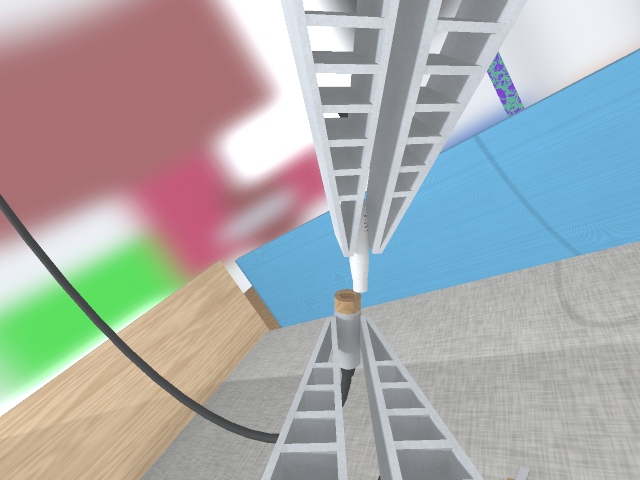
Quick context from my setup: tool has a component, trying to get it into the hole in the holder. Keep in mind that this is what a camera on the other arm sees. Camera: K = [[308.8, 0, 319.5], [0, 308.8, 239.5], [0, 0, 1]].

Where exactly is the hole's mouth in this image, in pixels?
x=347, y=295
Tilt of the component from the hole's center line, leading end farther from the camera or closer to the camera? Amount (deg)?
9° closer
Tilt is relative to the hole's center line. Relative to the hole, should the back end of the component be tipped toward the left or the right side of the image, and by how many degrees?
Toward the right side, 3 degrees
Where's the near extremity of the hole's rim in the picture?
x=347, y=298
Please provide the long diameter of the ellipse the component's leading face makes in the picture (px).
14
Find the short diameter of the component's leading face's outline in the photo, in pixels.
5
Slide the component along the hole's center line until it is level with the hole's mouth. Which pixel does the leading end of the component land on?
x=360, y=296
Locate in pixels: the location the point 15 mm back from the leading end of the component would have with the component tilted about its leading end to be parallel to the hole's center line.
x=360, y=256
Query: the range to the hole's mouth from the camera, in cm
13.5 cm
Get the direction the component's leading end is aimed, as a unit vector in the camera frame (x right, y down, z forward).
[0.06, 0.99, 0.15]
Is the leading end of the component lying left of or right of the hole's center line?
right
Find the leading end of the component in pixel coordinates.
x=360, y=290
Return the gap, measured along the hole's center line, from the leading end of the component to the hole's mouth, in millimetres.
3.0
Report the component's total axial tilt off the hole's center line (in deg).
9
